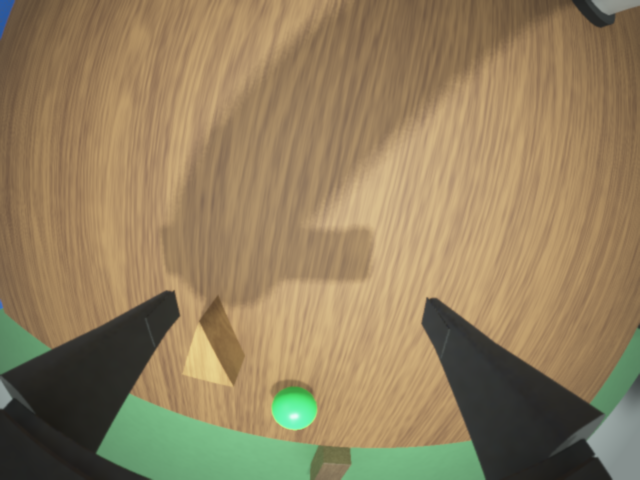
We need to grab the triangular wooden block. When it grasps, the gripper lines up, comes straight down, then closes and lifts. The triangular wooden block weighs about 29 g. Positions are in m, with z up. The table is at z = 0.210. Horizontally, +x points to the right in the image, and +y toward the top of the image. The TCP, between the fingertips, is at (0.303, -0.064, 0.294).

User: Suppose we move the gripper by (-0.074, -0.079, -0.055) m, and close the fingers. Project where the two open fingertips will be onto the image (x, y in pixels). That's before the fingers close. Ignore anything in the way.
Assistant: (154, 346) and (276, 363)

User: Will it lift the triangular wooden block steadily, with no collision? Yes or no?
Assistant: Yes

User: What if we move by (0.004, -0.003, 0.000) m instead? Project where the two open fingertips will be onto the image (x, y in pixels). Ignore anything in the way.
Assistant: (187, 310) and (431, 316)

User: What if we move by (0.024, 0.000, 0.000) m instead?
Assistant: (227, 307) and (471, 306)

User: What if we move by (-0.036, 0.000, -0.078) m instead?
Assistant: (186, 247) and (331, 250)

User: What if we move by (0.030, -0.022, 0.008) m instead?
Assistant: (243, 361) and (478, 354)

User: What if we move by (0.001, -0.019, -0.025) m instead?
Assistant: (207, 311) and (403, 317)

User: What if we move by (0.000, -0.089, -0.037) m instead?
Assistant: (233, 385) and (382, 390)

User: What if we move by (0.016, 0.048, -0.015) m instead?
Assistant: (209, 185) and (457, 190)

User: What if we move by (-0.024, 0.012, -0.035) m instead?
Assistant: (166, 250) and (358, 254)
